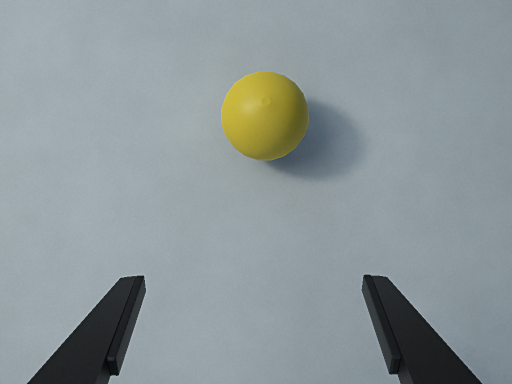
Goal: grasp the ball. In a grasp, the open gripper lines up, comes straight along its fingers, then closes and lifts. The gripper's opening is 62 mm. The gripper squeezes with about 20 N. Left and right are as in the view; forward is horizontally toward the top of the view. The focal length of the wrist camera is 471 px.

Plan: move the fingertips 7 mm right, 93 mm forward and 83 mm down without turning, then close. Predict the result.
It slips out of the fingers as they lift.
